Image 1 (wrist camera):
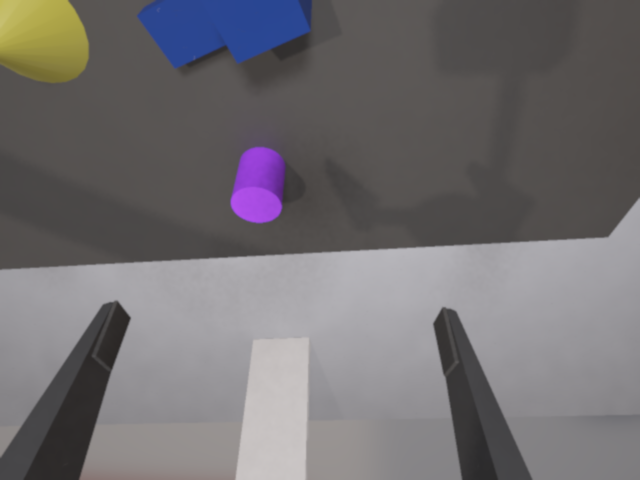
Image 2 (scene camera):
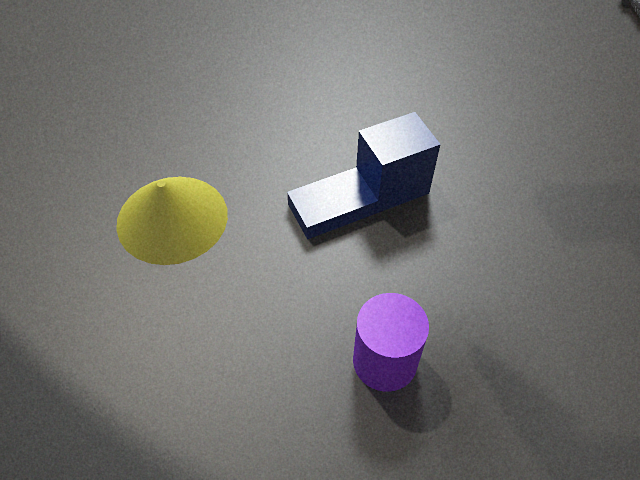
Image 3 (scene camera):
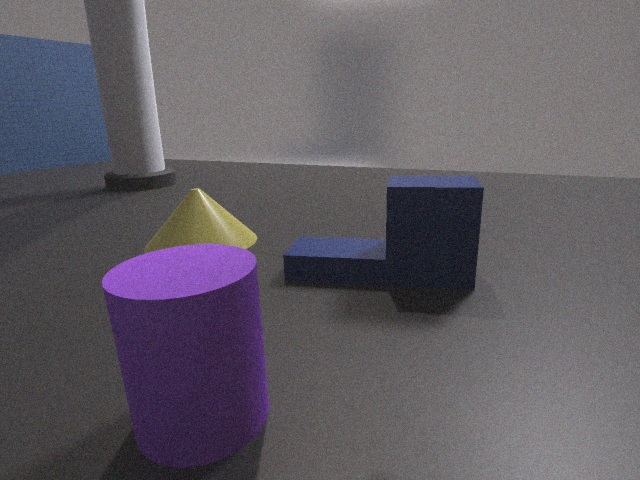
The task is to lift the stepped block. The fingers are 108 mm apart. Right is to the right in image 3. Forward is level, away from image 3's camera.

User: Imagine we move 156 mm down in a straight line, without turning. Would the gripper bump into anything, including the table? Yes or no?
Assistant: No
